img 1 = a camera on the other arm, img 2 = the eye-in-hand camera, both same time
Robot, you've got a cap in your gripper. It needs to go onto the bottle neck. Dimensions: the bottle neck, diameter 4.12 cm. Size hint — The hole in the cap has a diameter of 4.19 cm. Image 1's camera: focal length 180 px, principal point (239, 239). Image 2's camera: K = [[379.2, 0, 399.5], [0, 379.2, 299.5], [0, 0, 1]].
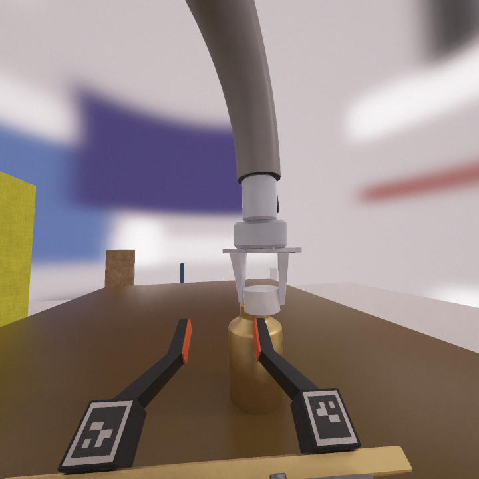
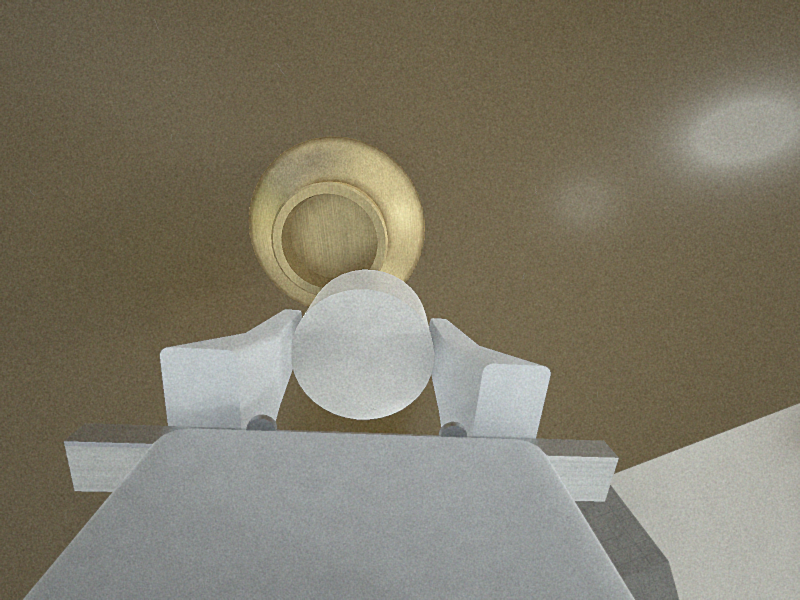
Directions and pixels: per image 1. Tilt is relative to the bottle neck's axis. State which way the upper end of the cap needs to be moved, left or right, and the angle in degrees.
Right, 2 degrees
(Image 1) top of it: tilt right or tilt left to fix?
right
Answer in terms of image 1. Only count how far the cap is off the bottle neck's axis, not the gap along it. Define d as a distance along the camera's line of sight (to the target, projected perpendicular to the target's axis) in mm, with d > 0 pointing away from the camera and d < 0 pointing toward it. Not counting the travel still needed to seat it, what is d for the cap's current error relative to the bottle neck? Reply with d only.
-32.6
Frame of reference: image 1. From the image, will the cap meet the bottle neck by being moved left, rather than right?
Yes
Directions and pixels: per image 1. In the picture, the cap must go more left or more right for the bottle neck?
More left
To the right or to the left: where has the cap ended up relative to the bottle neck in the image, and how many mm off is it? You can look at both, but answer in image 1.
To the right, 10.0 mm
